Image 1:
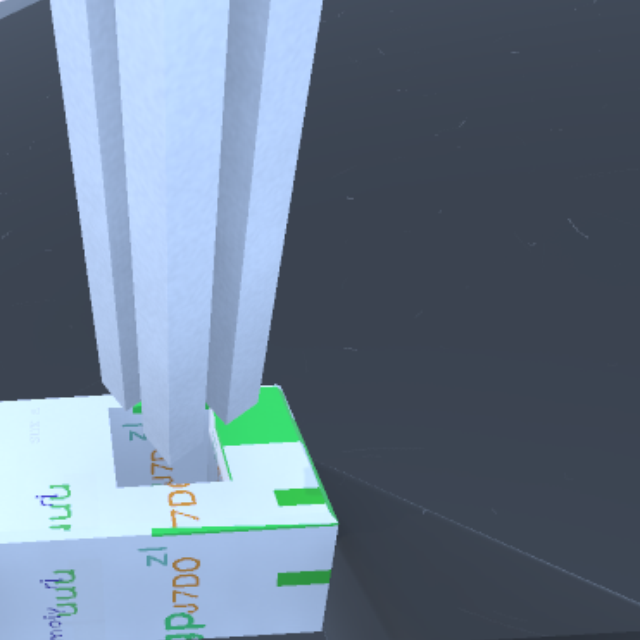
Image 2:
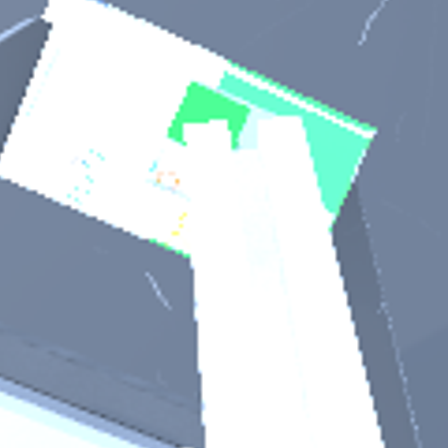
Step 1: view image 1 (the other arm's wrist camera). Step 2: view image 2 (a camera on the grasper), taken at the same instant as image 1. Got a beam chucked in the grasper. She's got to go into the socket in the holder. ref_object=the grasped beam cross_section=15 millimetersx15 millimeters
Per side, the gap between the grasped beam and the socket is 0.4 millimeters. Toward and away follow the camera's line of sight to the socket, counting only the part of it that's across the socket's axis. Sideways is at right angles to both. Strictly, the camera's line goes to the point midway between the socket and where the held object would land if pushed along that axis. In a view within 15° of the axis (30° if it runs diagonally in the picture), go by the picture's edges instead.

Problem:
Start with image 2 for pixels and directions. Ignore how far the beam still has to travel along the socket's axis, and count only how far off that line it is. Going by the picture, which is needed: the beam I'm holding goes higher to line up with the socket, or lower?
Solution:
higher
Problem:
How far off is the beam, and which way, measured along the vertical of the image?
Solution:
1 mm toward the bottom
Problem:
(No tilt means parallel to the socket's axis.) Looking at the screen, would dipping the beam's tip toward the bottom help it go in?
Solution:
Yes
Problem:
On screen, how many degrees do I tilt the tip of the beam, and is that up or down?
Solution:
20°, down
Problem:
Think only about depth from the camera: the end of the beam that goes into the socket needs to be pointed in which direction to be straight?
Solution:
Toward the camera
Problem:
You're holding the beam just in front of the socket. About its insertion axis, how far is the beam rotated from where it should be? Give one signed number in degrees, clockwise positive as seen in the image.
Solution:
-30°
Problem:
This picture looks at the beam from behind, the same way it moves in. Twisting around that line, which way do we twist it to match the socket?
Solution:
Clockwise.
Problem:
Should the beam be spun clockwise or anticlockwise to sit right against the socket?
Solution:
clockwise
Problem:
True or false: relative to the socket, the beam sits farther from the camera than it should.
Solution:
True
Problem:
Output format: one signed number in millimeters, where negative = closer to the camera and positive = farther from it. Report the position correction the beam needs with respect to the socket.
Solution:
-1
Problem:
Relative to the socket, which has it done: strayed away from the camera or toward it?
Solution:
away
